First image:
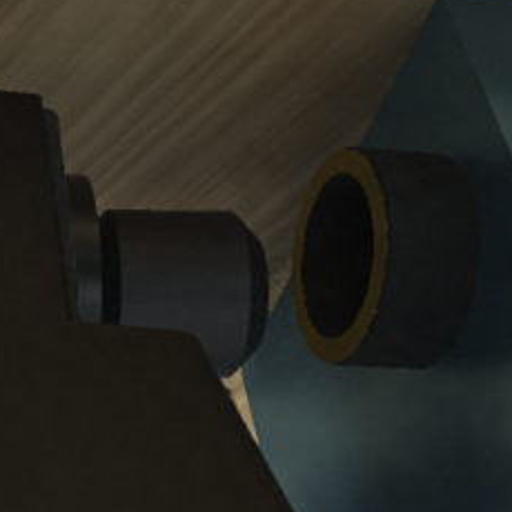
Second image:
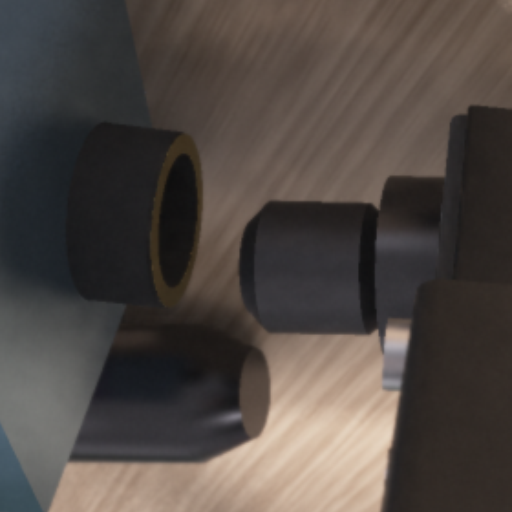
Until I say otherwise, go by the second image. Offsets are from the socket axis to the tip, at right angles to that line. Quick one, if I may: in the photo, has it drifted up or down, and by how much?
Down, 4 mm
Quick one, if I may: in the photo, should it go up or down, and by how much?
Up, 4 mm
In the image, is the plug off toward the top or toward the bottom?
Bottom
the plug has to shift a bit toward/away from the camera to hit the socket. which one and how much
away, 3 mm
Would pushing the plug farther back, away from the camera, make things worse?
No
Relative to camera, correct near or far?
Far
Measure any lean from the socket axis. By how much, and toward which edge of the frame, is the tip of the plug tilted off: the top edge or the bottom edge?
5.4° toward the bottom edge
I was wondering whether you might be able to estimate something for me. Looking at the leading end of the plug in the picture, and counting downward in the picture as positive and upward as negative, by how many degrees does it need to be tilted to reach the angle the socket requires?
-5.4°
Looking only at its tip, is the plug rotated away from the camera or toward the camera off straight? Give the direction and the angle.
Away from the camera, 3.6°
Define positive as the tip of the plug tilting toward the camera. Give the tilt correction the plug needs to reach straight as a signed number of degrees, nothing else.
3.6
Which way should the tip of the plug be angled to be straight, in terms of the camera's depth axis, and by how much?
Toward the camera, 3.6°
